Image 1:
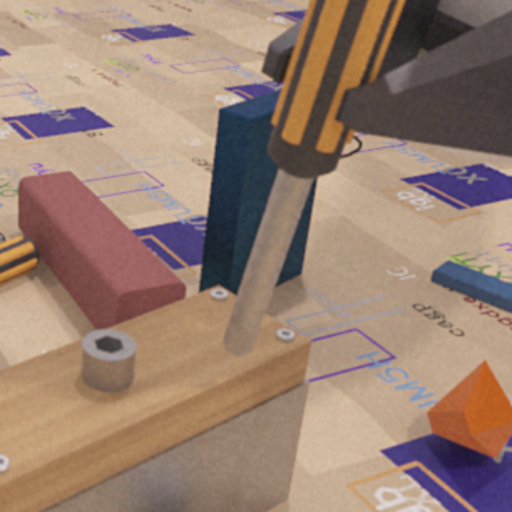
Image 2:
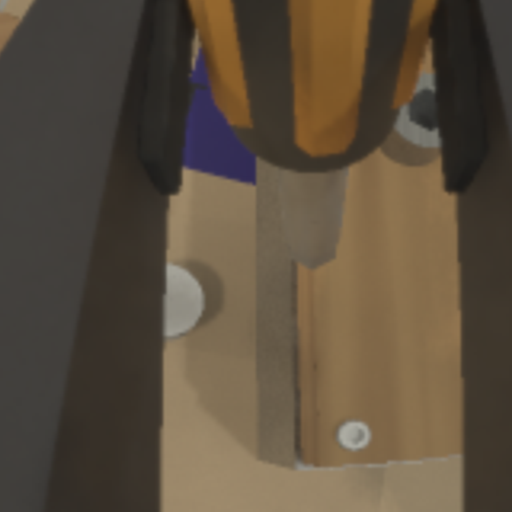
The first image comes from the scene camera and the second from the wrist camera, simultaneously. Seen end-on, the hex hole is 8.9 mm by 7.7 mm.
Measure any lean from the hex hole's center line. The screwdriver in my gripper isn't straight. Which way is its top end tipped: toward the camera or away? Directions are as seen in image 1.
Toward the camera.
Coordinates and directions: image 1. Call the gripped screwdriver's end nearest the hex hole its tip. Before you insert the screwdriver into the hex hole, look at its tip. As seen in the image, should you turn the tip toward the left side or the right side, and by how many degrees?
The right side, 7 degrees
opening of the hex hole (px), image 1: x=109, y=344
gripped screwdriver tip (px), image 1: x=236, y=347
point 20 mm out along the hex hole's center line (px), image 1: x=113, y=283
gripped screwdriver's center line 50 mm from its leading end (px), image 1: x=287, y=199
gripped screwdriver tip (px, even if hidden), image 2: x=312, y=247
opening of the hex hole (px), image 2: x=428, y=109
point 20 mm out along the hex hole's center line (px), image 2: x=466, y=61
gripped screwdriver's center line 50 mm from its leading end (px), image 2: x=312, y=139
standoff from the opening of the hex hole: 2 mm
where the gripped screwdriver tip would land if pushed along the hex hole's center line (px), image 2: x=309, y=250
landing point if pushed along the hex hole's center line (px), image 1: x=235, y=354
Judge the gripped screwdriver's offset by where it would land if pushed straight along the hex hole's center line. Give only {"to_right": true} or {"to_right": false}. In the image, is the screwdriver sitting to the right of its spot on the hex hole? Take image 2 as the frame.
{"to_right": false}
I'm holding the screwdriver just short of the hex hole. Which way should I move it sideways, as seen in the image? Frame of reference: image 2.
Right.
